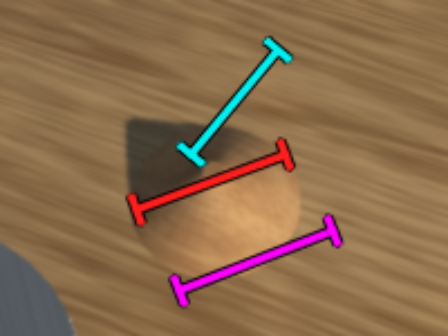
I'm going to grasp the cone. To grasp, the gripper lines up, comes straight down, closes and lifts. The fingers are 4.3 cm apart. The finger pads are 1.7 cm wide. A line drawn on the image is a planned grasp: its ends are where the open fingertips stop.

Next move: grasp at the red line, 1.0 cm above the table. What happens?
It slips out of the fingers as they lift.
